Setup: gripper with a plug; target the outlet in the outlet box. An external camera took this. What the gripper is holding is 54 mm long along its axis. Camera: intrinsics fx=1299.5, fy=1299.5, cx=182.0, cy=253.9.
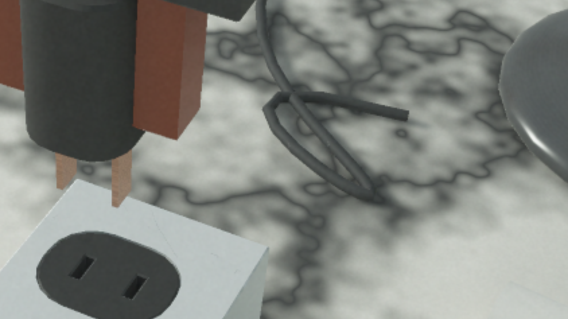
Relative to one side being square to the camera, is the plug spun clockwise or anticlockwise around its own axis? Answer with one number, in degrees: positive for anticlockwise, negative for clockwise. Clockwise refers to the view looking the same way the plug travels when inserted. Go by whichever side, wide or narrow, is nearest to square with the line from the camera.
-27
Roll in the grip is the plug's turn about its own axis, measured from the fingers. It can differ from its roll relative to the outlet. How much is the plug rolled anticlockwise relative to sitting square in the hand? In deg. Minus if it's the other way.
0
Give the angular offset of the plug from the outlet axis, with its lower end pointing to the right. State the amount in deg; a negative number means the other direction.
1
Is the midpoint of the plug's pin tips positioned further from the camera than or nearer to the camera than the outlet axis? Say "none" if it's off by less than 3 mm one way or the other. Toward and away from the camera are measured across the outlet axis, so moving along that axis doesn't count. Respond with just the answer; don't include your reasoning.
Further
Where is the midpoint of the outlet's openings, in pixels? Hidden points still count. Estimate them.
(108, 276)
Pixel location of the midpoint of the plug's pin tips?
(93, 190)
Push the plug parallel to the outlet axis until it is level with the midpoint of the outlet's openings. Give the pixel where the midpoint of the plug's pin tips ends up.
(92, 260)
